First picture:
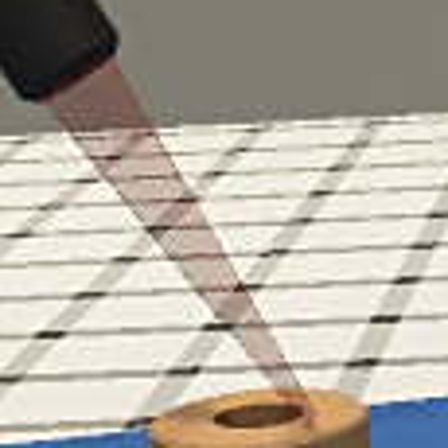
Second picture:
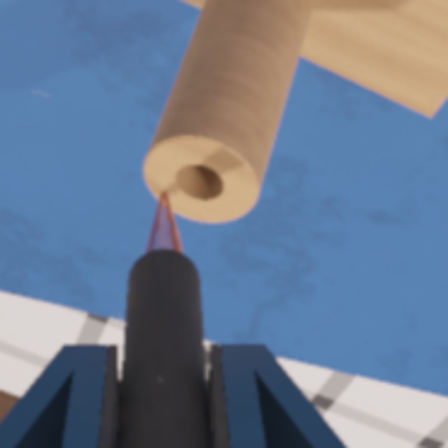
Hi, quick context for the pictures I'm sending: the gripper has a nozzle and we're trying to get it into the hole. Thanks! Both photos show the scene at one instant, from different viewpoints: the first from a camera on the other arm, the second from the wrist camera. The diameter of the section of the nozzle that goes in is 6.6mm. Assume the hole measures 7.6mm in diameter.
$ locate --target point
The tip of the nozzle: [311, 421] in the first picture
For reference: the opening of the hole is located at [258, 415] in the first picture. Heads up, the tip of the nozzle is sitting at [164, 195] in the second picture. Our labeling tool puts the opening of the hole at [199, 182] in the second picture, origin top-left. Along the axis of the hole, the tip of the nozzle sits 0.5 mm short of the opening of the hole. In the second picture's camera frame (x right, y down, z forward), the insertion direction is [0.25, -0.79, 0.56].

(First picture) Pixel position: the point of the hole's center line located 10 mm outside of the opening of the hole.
[247, 297]
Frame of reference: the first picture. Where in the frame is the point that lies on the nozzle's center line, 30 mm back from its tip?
[100, 111]
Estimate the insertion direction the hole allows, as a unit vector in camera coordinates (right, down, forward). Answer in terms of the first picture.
[0.06, 0.98, 0.21]
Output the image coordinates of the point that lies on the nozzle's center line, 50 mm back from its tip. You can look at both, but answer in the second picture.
[164, 336]
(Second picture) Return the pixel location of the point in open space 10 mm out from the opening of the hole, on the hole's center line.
[183, 230]
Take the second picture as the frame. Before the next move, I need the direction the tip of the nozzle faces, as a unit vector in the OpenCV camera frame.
[0.00, -0.45, 0.89]
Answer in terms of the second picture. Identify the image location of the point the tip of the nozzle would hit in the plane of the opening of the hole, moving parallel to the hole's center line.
[164, 193]
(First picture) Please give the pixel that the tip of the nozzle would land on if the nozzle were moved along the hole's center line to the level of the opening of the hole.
[312, 427]
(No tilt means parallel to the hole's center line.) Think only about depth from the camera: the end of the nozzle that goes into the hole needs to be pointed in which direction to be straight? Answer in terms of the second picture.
Toward the camera
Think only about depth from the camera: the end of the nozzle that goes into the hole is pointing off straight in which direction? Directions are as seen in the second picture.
Away from the camera
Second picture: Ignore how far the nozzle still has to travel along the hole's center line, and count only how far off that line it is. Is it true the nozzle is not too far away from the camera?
No
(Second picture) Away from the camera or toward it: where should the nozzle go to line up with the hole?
Toward it
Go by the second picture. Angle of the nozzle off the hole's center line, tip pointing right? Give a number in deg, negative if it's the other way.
-7
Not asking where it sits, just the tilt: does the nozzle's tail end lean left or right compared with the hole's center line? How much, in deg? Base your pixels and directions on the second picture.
Right, 7°
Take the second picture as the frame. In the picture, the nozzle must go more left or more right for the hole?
More right
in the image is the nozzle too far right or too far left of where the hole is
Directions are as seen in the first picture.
too far right
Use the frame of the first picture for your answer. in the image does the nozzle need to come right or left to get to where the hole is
left
